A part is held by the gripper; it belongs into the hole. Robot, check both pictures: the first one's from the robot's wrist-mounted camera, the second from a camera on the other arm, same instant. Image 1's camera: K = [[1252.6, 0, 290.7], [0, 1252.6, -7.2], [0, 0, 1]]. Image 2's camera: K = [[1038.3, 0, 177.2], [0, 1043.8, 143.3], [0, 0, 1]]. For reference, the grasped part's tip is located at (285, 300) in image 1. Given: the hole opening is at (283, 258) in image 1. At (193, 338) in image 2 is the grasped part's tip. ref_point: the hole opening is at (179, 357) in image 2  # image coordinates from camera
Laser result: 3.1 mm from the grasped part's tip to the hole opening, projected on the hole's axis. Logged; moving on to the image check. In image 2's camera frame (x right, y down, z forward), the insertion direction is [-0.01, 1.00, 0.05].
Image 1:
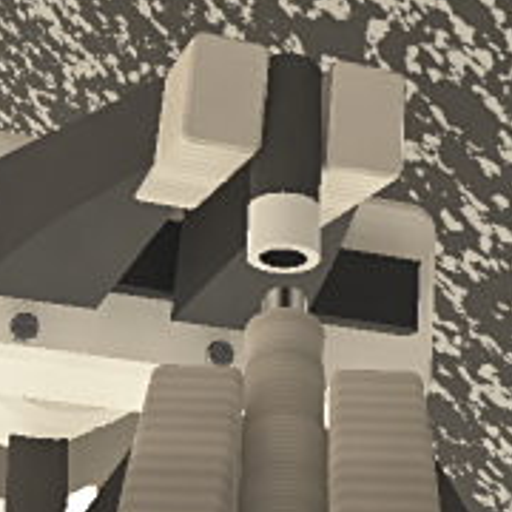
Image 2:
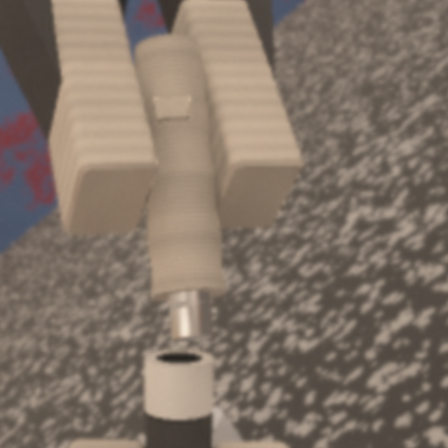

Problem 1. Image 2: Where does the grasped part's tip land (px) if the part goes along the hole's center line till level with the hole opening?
(192, 366)
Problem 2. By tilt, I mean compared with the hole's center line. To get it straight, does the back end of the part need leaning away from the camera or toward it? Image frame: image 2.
Toward the camera
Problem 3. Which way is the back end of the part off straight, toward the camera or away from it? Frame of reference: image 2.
Away from the camera, by 20.6°.
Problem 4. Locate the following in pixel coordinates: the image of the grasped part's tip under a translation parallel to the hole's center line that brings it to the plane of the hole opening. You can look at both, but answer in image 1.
(286, 273)
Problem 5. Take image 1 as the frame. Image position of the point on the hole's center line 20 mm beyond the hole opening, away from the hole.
(277, 449)
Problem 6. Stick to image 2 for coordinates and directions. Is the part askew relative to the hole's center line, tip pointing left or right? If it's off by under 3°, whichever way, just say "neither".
right
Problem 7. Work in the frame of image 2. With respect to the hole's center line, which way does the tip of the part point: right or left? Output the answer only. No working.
right
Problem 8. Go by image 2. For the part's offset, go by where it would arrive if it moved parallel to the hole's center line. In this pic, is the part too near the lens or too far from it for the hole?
Too near
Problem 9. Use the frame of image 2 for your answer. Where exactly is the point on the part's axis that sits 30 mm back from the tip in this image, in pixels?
(170, 85)
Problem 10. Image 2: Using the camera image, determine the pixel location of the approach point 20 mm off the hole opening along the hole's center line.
(180, 183)
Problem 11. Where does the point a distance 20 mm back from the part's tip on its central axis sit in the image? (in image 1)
(283, 459)
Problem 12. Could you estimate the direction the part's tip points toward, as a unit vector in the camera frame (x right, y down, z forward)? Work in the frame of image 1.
[0.00, -0.56, 0.83]
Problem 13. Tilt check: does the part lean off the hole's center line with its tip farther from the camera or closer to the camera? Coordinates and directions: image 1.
farther
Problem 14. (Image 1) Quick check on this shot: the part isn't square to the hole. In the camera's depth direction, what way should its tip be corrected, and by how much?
Toward the camera, 21.3°
